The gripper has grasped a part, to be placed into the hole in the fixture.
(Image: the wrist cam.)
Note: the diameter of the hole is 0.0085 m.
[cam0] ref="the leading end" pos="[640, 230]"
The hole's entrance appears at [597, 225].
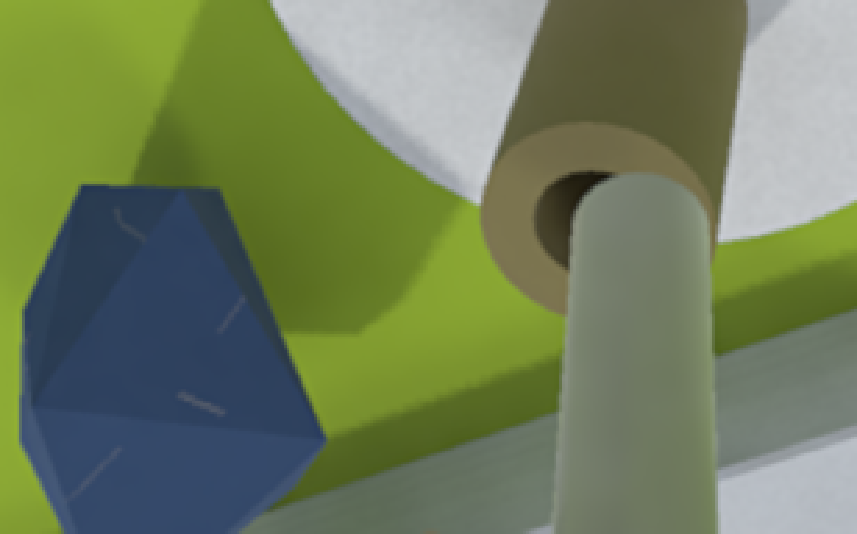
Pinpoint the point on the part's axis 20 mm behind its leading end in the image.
[636, 465]

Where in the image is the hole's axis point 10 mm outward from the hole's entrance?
[573, 325]

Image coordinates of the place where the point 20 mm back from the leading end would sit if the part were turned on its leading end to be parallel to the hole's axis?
[592, 464]

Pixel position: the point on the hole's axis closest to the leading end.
[581, 291]

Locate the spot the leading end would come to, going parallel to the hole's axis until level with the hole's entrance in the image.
[653, 166]

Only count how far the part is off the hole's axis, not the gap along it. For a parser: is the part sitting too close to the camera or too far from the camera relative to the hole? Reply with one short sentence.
It is too close to the camera.

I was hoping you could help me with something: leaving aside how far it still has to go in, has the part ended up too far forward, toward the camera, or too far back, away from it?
forward

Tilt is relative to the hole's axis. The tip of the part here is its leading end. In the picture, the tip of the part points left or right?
left

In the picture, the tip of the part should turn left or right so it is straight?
right

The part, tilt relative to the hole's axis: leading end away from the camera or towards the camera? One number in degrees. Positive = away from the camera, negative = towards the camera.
2

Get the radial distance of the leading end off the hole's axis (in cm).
0.61 cm
